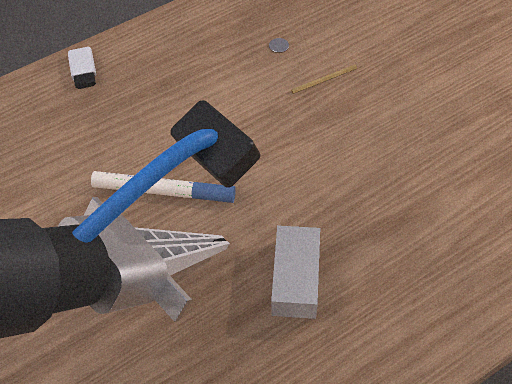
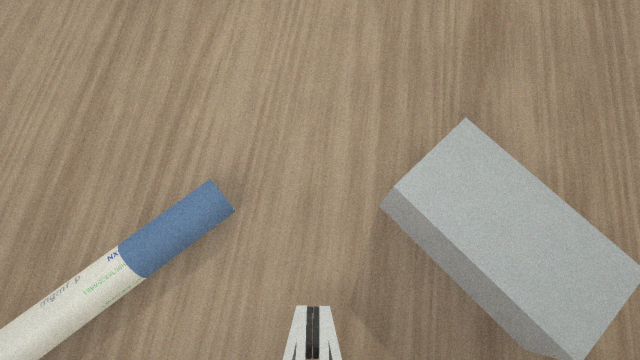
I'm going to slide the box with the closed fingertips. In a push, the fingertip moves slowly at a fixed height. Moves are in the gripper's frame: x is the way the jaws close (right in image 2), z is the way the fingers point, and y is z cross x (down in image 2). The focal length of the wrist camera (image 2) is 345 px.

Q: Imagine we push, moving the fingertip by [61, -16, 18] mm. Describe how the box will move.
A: It slides along with almost no turn.
